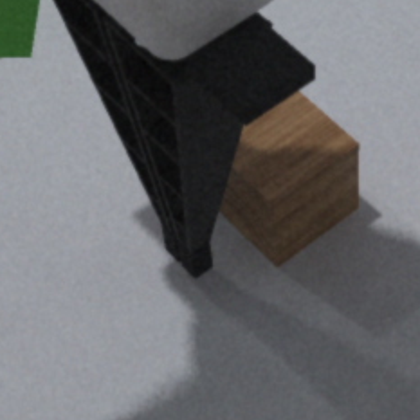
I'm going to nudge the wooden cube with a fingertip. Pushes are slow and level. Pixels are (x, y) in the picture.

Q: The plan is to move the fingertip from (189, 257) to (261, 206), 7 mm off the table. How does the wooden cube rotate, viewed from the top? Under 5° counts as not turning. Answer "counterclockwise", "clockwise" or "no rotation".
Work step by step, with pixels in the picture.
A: In the picture, it goes mostly right.
The center of mass is at (281, 173). Projected to the push's height, it's at (282, 192).
The push's line passes through the center of mass.
Pushing right, through the center of mass, slides it with almost no turn.
Answer: no rotation
